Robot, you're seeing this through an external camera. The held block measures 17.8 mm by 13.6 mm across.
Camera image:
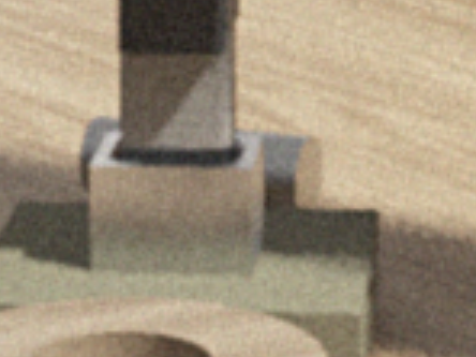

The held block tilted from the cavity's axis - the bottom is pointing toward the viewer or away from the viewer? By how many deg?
0 degrees

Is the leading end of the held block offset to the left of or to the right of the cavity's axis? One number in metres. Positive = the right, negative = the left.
0.0001

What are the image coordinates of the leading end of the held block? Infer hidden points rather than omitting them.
x=179, y=139

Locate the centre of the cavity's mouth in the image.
x=178, y=150

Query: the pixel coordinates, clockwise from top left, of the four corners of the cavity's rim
x=124, y=136, x=242, y=139, x=233, y=163, x=112, y=160

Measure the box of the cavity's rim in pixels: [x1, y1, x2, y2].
[112, 136, 242, 163]

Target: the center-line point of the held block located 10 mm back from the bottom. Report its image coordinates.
x=178, y=78

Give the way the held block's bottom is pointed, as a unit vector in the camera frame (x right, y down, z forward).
[0.01, 0.97, 0.23]

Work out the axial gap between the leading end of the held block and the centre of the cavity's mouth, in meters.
0.0017 m

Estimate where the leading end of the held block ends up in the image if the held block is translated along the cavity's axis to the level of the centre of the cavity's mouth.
x=179, y=150

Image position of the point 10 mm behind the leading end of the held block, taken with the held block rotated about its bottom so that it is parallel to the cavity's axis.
x=178, y=78

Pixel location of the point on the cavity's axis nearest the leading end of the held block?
x=178, y=139
